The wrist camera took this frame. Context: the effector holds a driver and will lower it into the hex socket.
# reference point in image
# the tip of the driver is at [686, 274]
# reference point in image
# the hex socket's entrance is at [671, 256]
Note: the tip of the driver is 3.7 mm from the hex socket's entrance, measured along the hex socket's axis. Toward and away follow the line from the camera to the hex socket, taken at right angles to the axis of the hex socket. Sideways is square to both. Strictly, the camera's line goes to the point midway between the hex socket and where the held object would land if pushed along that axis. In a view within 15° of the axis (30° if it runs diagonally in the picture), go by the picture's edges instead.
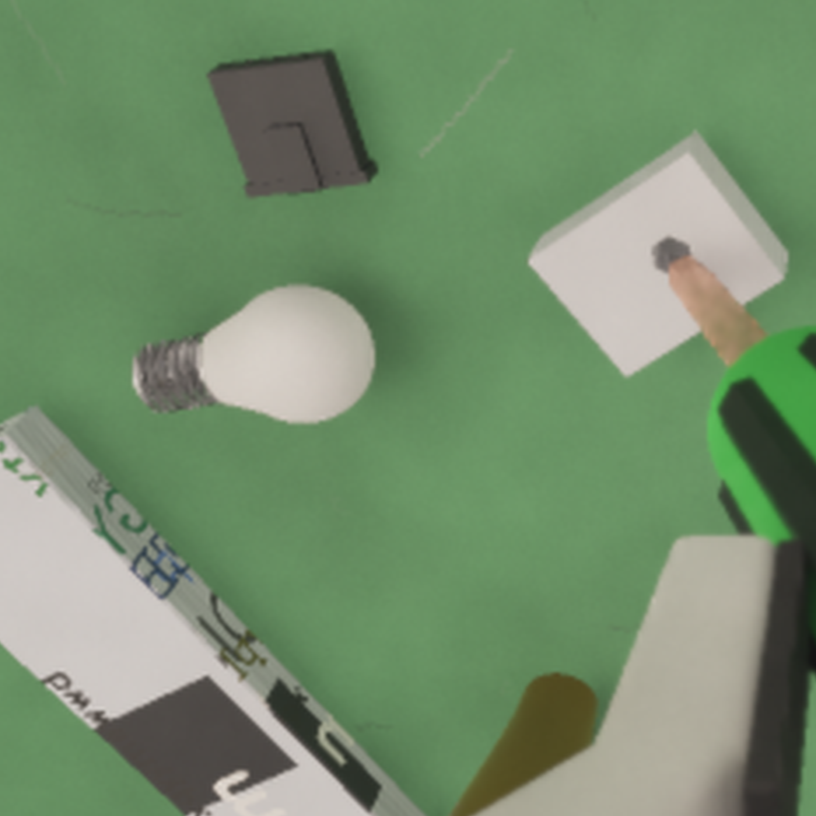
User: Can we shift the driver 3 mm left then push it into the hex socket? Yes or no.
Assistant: No. Tilt the driver's back end 12° left and 17° farther from the camera, pivoting on its tip. Turn it 14° counterclockwise, as seen from its back end. Then make that move, and push it straight in.
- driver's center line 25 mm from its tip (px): [716, 311]
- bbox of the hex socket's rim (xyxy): [651, 236, 692, 276]
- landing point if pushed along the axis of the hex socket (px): [689, 265]
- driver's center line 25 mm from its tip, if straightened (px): [663, 346]
